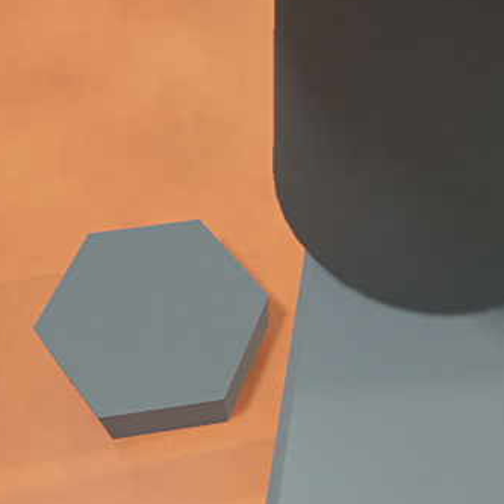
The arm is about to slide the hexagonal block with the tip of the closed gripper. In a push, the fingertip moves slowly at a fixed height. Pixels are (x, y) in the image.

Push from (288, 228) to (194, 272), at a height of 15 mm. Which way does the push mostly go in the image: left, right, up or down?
left

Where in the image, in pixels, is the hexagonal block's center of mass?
(157, 326)

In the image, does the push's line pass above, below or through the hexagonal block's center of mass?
Above it

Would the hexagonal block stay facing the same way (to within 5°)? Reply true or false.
false
